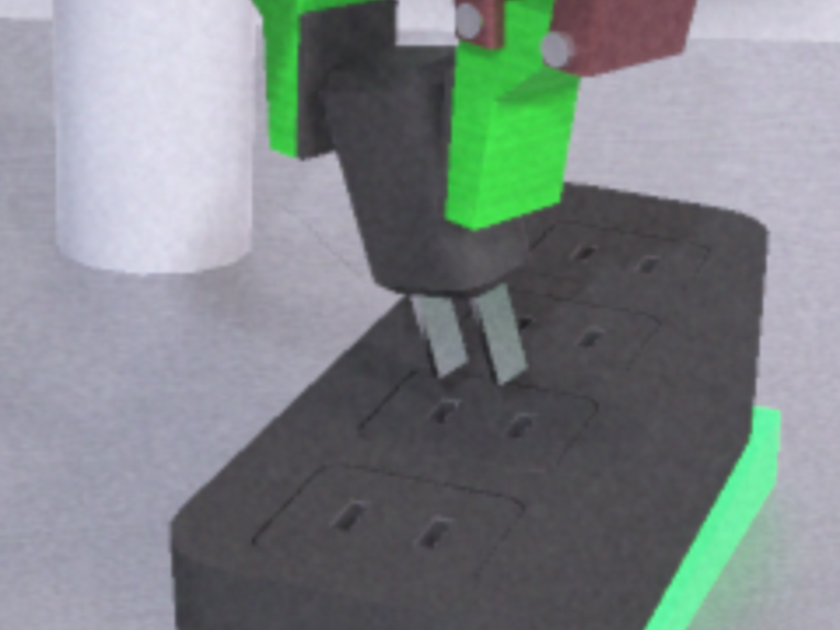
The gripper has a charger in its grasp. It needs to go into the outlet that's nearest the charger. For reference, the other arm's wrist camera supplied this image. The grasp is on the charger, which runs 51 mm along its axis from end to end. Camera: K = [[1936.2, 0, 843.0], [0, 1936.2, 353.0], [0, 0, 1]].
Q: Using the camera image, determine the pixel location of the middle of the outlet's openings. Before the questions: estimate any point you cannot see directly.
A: (480, 417)
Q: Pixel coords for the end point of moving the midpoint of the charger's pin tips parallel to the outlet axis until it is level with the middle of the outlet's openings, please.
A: (480, 418)
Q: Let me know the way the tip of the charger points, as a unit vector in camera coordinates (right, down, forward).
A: [0.17, 0.91, 0.39]
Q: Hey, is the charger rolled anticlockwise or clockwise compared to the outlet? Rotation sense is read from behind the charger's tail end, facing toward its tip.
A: Clockwise
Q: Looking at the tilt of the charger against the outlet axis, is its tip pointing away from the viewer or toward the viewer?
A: Toward
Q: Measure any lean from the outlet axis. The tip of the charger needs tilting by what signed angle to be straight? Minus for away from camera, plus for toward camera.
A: -6°
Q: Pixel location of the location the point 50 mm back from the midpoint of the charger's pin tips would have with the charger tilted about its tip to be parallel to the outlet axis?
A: (485, 65)
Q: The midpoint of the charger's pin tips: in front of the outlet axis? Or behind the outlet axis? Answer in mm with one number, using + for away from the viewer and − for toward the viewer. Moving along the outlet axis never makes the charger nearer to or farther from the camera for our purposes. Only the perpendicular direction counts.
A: -0.2
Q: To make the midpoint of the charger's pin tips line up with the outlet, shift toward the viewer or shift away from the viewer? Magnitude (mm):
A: Away, 0.2 mm
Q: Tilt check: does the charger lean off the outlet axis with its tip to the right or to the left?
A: Right
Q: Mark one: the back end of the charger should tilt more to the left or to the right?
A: right
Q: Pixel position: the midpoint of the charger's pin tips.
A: (480, 374)
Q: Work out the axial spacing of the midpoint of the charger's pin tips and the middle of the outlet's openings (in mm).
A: 7.7 mm
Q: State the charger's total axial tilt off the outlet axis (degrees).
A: 16°
